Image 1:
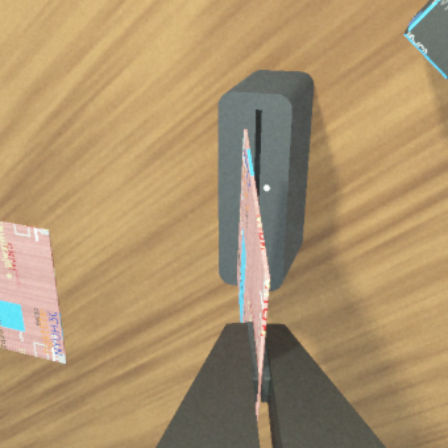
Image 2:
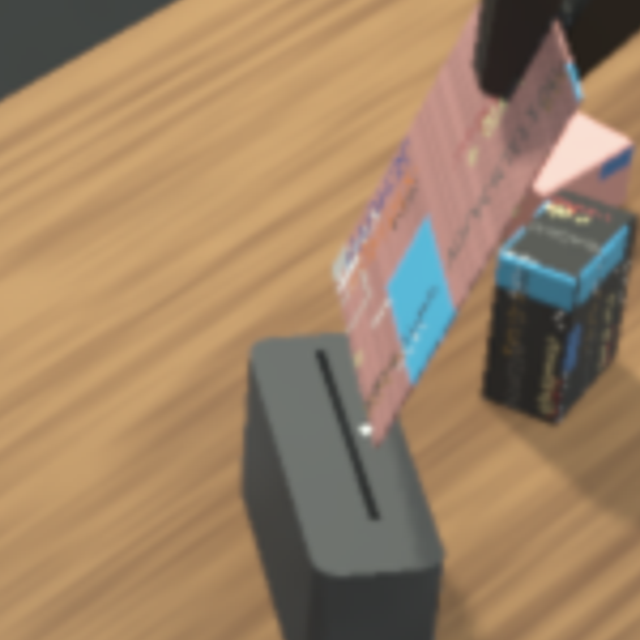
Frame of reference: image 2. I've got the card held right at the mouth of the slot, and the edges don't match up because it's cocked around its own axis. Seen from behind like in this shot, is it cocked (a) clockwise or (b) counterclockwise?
a

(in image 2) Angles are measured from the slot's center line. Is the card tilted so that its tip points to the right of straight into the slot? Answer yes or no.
no
